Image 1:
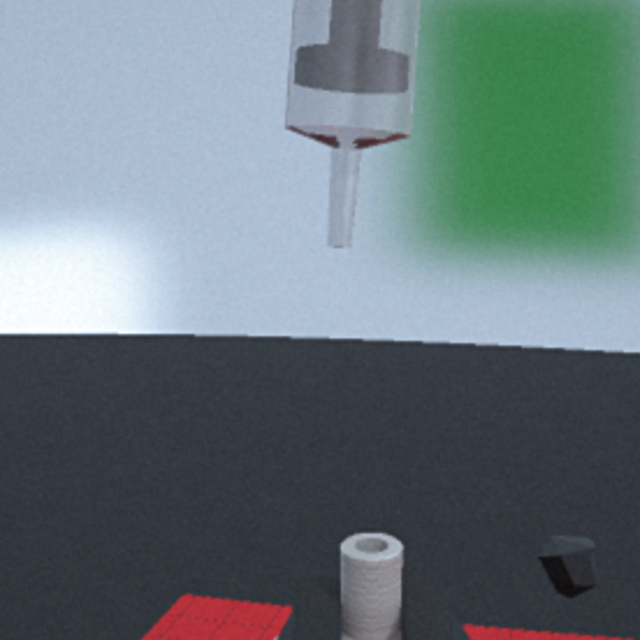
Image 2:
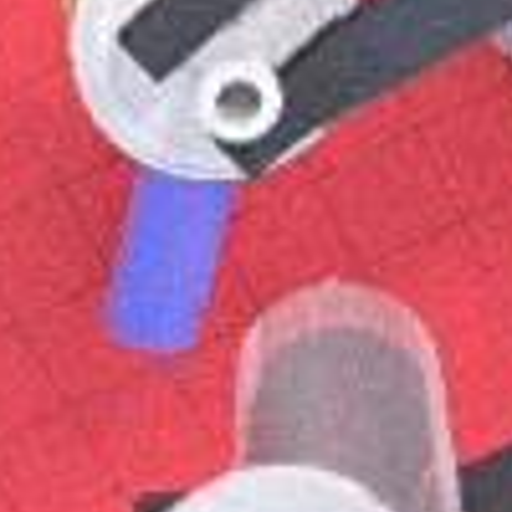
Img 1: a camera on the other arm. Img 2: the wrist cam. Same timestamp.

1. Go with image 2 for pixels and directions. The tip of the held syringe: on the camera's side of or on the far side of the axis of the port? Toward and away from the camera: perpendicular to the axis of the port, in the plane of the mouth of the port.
far side
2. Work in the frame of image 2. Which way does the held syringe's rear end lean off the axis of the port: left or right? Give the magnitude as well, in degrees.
7 degrees left
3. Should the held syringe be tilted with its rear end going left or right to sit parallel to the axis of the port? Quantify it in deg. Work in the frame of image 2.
7 degrees right
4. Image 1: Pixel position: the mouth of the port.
[371, 545]
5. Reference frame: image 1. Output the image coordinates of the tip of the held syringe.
[338, 247]
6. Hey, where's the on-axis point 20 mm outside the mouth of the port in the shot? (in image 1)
[372, 452]
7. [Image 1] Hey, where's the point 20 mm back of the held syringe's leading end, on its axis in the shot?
[346, 139]
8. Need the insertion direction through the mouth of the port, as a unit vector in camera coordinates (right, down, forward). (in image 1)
[0.02, 0.93, 0.37]
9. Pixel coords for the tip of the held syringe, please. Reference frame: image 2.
[333, 296]
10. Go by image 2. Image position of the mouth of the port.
[239, 102]
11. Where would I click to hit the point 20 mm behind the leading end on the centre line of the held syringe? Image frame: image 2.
[337, 370]
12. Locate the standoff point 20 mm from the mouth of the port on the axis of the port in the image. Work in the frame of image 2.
[256, 149]
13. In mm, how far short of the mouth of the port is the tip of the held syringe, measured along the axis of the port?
60 mm
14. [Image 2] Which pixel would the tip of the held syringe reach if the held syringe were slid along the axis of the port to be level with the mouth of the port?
[267, 129]
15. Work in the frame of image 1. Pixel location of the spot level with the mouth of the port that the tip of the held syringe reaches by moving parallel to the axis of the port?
[341, 546]
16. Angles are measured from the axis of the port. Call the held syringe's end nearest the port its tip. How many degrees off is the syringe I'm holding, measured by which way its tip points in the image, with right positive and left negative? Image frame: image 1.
-5°
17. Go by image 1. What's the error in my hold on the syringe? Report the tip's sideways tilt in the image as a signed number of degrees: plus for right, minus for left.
-5°
